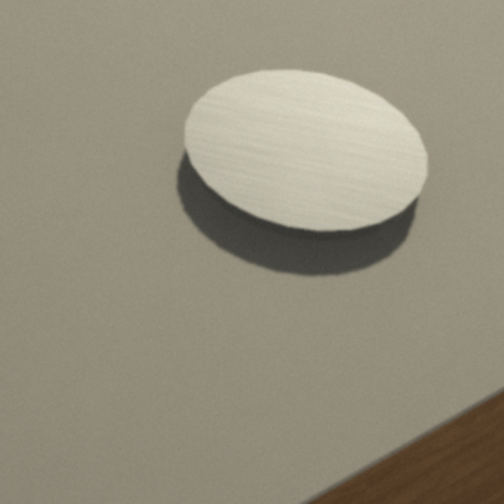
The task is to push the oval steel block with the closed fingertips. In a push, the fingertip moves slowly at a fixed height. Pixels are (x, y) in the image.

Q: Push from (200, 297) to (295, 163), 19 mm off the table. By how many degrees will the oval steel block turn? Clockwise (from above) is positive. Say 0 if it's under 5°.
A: 0
